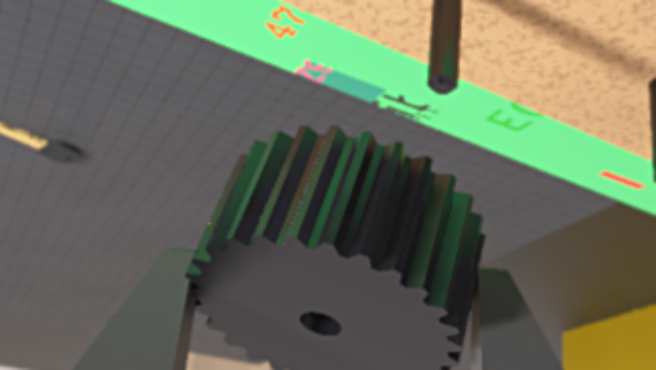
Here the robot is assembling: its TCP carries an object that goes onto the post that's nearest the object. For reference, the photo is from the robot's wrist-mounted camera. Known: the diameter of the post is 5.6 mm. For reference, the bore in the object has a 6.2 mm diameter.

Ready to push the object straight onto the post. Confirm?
Not yet. Tilt the object's tail end 10° right and 15° away from the camera, pivoting on its leading end. Move the object 12.3 mm right and 6.8 mm away from the camera. Then guide it straight on.
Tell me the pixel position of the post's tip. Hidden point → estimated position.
(442, 89)
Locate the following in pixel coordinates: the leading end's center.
(356, 217)
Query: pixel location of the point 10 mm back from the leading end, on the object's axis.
(338, 270)
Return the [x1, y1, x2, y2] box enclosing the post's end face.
[432, 84, 452, 95]
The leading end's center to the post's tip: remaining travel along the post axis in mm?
27.9 mm
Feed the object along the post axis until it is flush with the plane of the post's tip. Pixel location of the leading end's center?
(371, 62)
